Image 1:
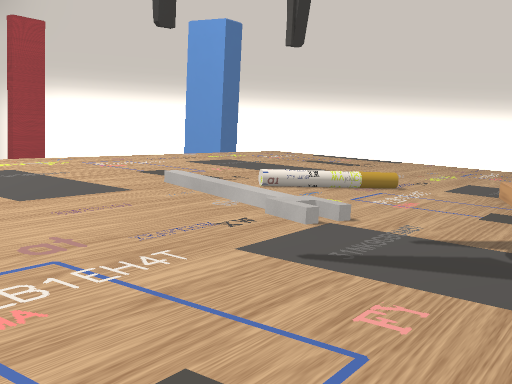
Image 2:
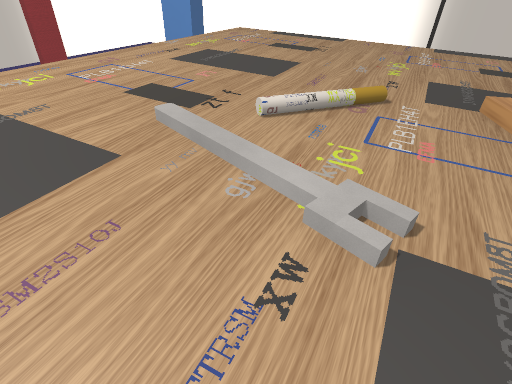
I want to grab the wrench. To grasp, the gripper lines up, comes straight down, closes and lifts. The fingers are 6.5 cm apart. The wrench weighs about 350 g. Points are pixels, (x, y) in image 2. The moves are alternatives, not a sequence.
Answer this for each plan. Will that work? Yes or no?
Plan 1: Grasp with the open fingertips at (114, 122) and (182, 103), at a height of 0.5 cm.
No
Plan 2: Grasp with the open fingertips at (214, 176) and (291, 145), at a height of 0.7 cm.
Yes
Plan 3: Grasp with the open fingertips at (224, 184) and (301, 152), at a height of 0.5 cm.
Yes
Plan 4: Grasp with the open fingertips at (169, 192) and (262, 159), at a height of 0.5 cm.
No
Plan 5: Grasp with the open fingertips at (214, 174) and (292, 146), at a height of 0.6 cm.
Yes
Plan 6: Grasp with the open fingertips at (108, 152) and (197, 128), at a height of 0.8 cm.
No
